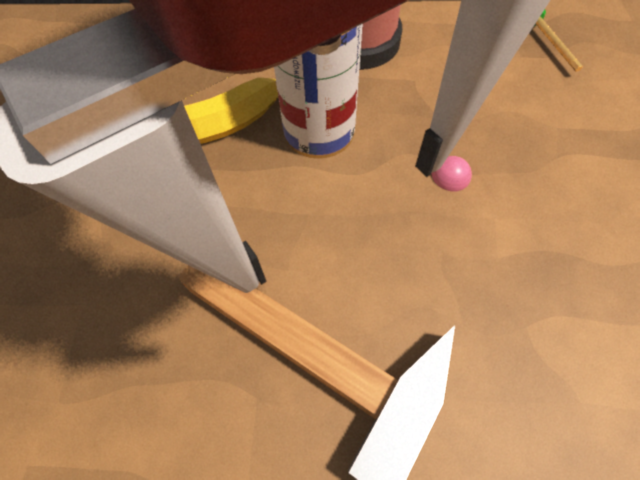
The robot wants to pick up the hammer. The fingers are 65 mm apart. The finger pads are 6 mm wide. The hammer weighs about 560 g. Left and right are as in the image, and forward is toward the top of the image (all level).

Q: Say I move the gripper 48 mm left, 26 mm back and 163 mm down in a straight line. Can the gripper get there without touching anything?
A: No.
